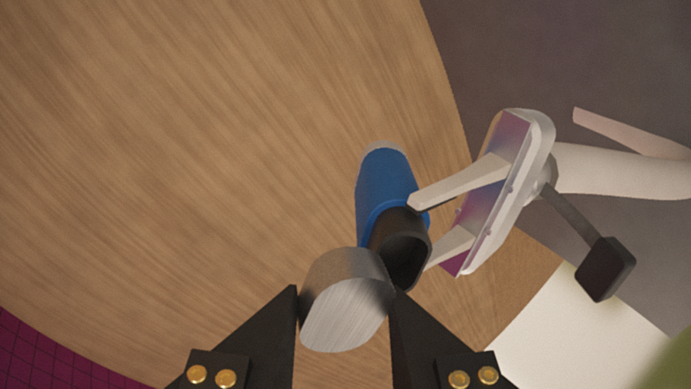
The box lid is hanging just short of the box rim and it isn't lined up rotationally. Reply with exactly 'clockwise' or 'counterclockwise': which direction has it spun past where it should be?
clockwise

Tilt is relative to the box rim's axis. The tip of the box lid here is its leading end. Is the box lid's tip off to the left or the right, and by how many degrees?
The left, 11°

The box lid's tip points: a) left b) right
a

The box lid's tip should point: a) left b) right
b

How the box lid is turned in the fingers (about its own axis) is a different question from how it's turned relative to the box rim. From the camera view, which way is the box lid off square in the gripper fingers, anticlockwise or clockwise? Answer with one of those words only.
clockwise

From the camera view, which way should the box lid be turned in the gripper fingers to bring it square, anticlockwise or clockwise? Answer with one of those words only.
anticlockwise

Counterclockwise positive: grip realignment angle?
+21°

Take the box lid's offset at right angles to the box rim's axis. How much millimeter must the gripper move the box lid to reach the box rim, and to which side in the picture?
24 mm to the right

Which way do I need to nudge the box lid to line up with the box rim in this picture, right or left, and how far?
Right, 24 mm

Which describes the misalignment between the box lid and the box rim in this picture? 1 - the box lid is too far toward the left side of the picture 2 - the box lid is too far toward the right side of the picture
1

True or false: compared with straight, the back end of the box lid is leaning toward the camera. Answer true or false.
false
